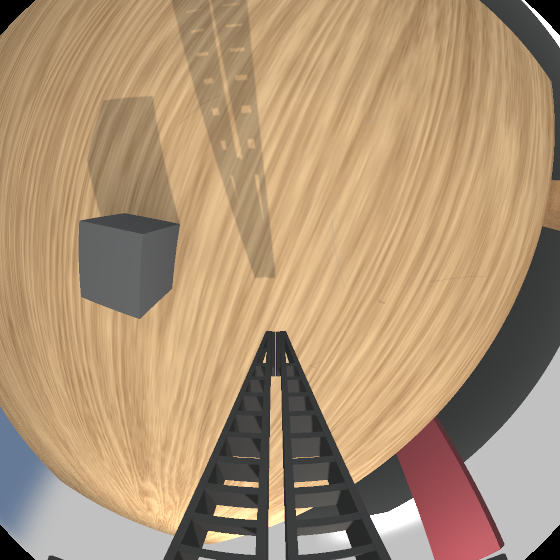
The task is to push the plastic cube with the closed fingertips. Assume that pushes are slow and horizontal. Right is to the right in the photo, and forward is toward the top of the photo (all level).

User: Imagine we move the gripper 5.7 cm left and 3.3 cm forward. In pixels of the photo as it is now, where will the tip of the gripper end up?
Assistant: [149, 268]

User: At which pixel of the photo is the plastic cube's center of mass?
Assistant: [128, 258]

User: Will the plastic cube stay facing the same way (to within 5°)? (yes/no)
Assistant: yes

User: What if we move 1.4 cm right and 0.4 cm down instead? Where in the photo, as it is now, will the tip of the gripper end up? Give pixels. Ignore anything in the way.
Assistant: [304, 330]
